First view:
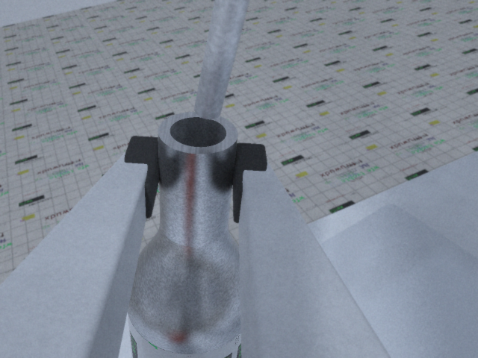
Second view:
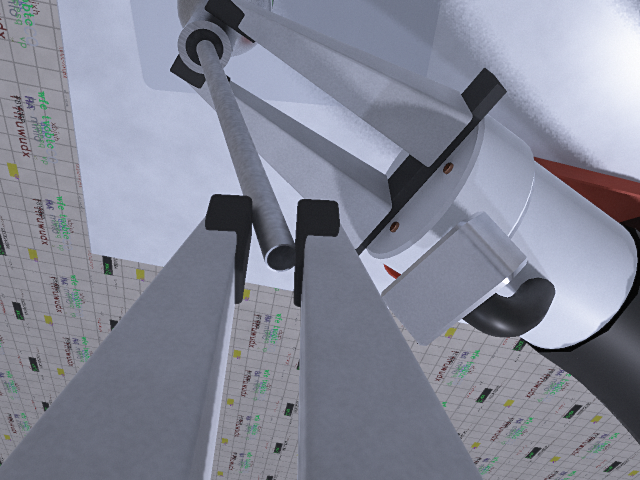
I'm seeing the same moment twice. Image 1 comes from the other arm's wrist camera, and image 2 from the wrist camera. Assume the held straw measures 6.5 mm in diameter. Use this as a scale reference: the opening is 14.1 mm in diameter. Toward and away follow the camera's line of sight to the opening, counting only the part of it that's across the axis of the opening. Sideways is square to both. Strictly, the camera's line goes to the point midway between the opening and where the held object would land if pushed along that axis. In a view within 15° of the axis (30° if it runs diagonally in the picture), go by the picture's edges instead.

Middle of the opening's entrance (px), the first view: (198,131)
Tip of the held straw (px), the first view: (207,110)
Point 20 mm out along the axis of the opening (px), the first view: (201,54)
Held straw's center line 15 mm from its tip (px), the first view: (219,58)
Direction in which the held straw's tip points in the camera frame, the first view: [-0.21, 0.63, 0.75]
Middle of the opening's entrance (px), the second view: (204,48)
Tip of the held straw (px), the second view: (205,49)
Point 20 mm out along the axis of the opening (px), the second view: (195,65)
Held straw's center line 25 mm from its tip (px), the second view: (214,72)
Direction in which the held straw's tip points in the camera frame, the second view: [-0.26, -0.55, 0.79]
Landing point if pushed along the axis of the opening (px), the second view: (208,44)
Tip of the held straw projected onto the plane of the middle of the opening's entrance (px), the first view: (206,132)
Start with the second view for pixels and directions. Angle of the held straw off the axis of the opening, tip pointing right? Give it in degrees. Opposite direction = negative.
-13
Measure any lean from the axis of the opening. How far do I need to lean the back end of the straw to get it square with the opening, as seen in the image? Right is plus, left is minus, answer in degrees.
-13°
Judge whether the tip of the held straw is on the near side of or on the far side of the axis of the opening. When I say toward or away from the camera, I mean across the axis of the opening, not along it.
Near side
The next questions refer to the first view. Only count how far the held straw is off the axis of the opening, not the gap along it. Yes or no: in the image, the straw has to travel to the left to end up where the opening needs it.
Yes
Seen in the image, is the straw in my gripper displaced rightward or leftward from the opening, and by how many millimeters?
Rightward, 2 mm
